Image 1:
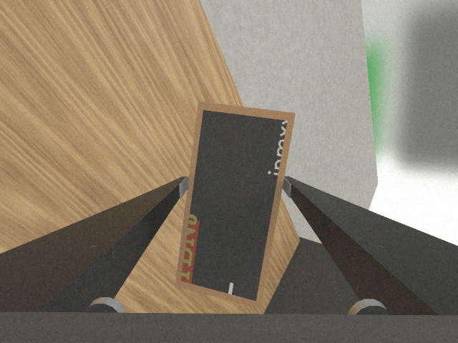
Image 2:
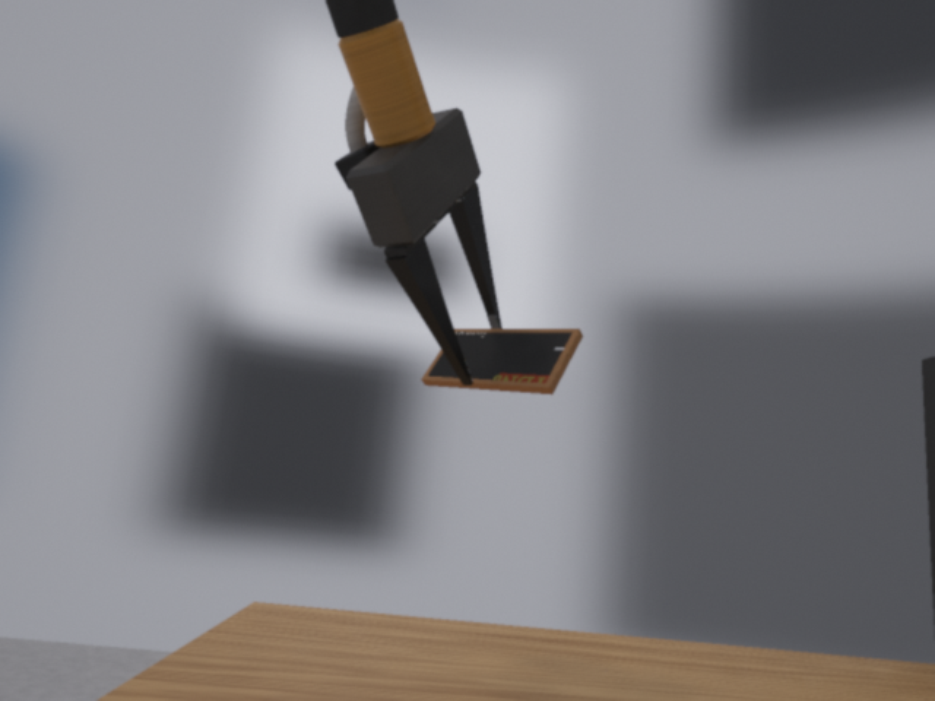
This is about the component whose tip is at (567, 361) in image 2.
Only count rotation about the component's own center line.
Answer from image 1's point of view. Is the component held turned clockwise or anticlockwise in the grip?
Clockwise
